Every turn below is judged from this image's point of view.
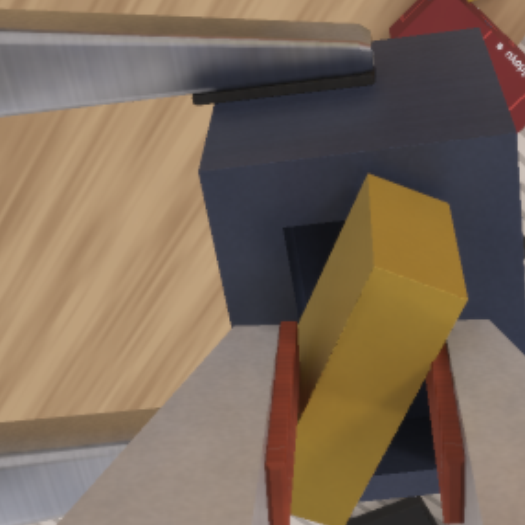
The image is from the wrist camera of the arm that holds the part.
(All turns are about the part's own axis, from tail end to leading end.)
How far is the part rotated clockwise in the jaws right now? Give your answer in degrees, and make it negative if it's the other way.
+24
